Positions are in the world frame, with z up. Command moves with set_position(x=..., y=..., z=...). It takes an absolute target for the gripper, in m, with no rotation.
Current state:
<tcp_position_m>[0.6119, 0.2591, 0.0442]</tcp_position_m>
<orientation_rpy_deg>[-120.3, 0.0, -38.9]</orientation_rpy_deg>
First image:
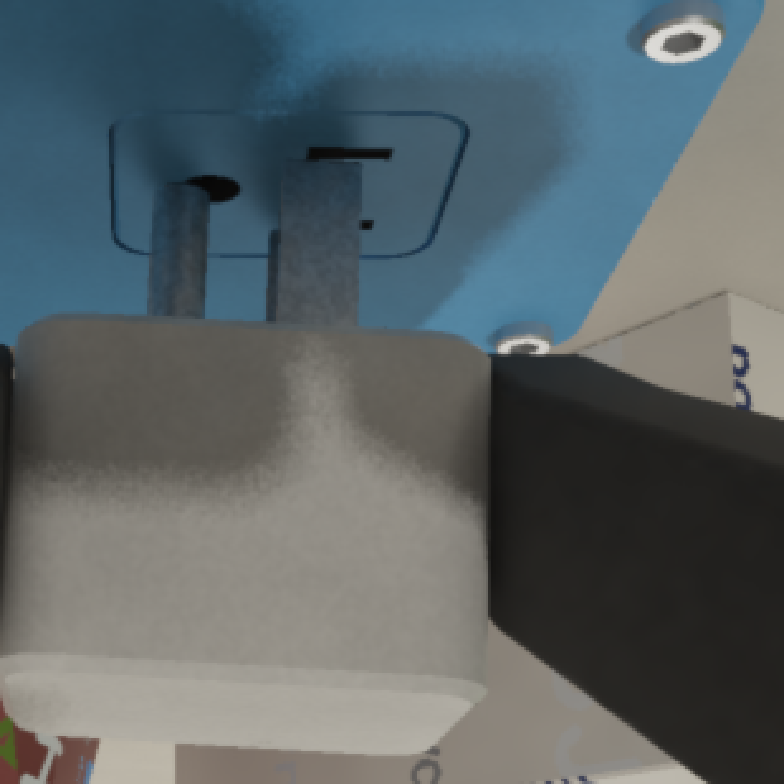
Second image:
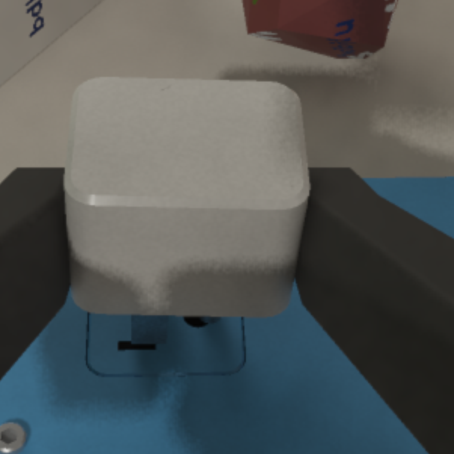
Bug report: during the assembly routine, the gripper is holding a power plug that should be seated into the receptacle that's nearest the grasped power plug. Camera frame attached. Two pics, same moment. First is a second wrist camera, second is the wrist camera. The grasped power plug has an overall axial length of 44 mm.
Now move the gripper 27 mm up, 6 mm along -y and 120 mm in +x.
set_position(x=0.7319, y=0.2531, z=0.0712)

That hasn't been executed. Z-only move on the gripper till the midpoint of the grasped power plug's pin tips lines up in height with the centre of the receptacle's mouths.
set_position(x=0.6119, y=0.2591, z=0.0438)

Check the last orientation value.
[-120.3, 0.0, -38.9]
